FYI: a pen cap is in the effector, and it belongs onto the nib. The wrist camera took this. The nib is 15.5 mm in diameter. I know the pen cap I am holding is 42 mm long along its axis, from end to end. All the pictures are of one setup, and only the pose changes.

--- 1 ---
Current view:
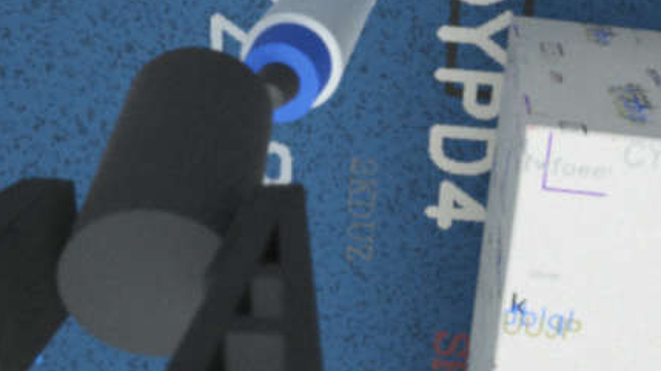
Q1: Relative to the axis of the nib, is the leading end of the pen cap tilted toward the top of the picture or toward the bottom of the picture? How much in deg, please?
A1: 11.2° up
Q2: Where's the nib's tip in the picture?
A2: [268, 98]
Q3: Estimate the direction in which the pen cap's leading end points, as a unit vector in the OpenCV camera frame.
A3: [-0.08, -0.54, 0.84]

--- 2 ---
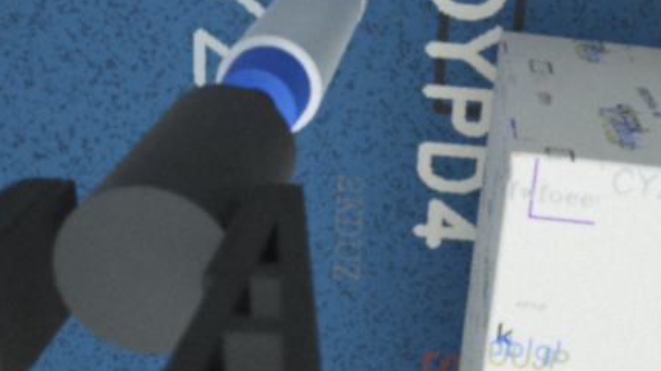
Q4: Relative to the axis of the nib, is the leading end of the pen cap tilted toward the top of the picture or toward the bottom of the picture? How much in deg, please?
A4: 0.0°
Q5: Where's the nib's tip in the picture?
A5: [242, 126]
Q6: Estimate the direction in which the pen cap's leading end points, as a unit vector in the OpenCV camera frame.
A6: [0.00, -0.37, 0.93]
